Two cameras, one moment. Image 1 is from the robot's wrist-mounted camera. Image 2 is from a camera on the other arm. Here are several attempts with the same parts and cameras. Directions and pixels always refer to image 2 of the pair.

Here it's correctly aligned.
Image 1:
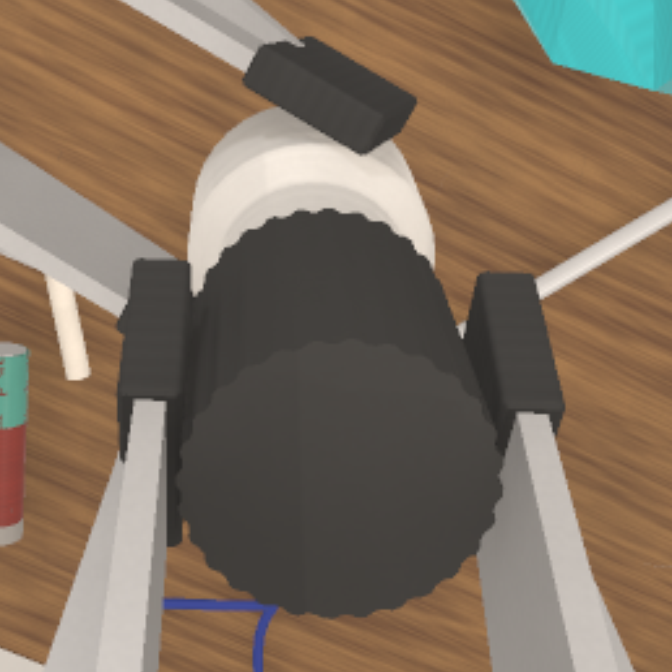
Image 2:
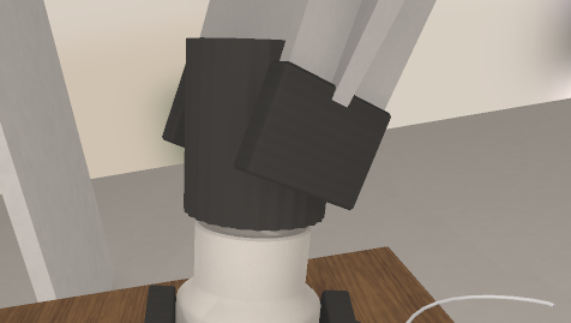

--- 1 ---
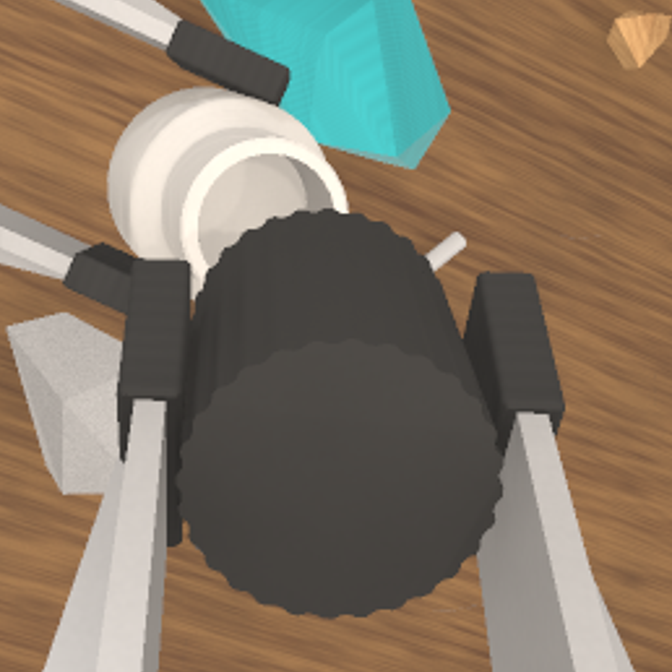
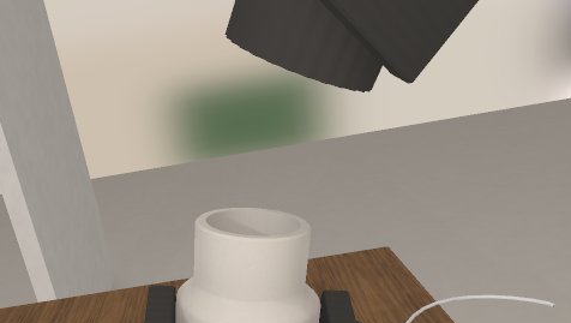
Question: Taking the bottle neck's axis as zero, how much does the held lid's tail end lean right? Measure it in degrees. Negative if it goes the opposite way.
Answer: 17
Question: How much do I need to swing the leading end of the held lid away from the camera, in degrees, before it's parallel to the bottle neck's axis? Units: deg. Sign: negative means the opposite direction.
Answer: -9
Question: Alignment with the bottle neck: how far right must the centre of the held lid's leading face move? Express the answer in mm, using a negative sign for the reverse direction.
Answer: -6
